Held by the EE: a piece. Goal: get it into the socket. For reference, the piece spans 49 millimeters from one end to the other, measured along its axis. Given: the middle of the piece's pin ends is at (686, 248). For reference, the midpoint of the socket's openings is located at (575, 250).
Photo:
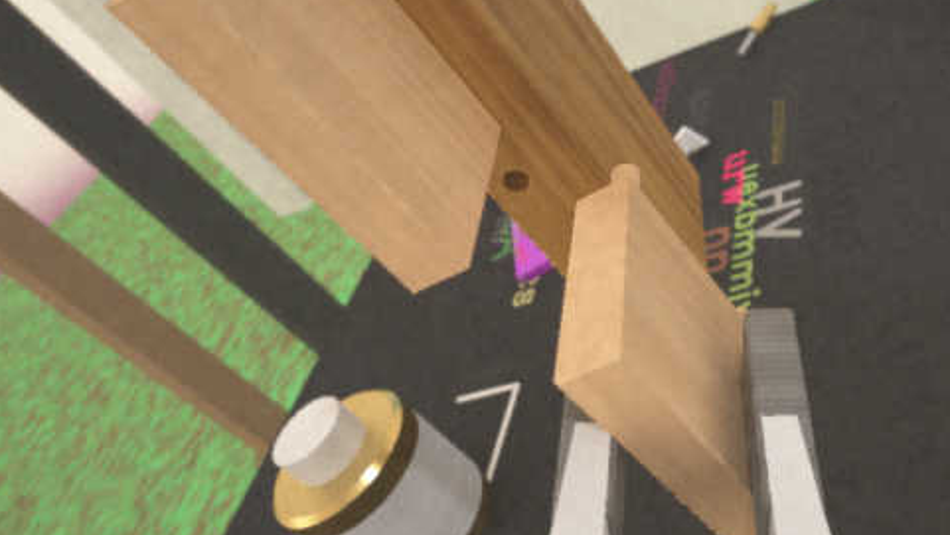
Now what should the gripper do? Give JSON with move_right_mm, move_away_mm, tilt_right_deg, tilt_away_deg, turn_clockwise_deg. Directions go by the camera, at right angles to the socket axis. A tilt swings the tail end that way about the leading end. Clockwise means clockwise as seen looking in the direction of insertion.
{"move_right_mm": -21.7, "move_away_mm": 11.5, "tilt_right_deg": 1, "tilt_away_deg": 1, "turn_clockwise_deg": 2}
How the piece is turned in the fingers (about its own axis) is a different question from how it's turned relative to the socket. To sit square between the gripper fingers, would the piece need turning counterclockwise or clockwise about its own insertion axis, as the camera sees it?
Clockwise
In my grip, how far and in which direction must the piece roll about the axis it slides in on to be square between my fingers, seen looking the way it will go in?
30° clockwise
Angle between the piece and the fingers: 1°
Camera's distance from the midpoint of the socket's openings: 17.5 cm
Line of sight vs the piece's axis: 41°
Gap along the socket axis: 12.1 mm
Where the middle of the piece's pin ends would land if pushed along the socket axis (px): (683, 207)
